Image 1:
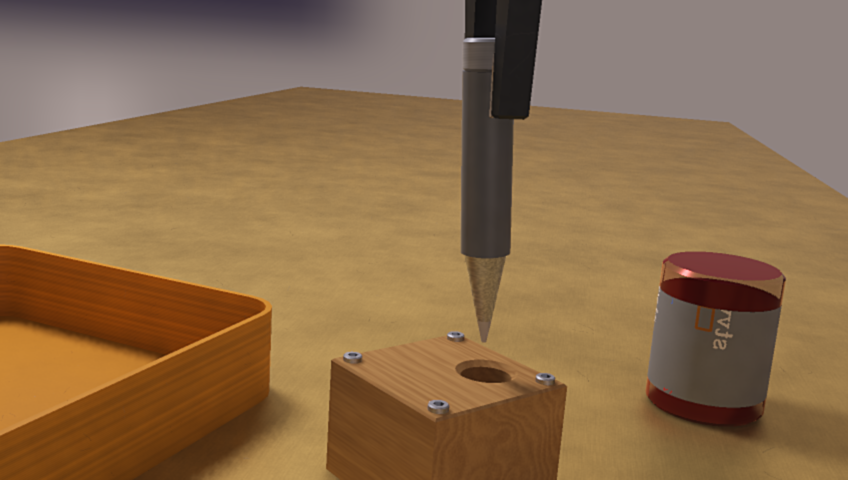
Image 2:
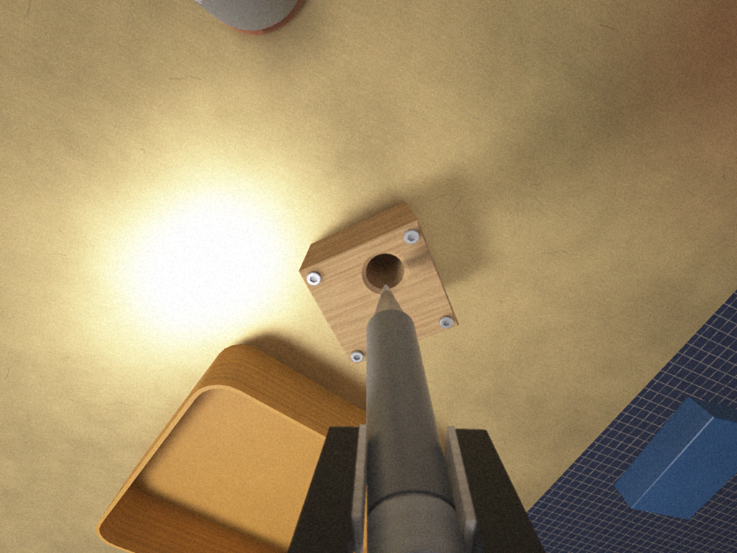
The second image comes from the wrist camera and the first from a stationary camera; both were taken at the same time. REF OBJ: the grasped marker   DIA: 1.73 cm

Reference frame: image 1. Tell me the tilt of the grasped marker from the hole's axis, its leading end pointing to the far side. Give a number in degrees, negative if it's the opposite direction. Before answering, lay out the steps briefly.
If it were straight, the grasped marker would be seen about 71° from end-on
It's seen about 70° from end-on
Its back end leans 71 - 70 = 1° to the near side, so its leading end points to the far side
Answer: 1

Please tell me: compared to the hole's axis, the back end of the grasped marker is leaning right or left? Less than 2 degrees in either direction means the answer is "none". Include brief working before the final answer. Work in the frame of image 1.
Leading end at (483, 341)
50 mm back along its center line: (486, 202)
If it were straight, that would be at (496, 202)
The difference has a component of 9.8 px left
At about 2.96 px/mm, that's 9.8 / 2.96 = 3.3 mm
Its back end leans asin(3.3 / 50) = 4° that way, so its leading end points right
Answer: left

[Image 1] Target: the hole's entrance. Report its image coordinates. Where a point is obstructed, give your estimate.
(486, 370)

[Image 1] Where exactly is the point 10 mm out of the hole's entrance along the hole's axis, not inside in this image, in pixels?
(488, 344)

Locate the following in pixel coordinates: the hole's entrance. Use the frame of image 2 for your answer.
(385, 273)

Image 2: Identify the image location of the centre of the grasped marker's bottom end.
(385, 286)

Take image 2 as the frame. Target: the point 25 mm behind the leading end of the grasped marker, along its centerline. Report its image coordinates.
(389, 318)

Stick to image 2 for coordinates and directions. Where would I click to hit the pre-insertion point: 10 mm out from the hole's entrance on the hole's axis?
(386, 282)

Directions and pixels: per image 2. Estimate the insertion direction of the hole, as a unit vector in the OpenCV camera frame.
[-0.02, -0.39, 0.92]

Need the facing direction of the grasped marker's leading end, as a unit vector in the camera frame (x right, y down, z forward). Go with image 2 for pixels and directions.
[-0.01, -0.45, 0.89]

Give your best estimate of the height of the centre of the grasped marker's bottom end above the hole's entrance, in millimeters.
10.8

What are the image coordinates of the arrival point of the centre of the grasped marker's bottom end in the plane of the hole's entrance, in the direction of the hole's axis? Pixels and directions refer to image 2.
(384, 276)

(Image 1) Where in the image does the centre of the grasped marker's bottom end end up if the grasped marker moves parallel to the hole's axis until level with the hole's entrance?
(481, 370)
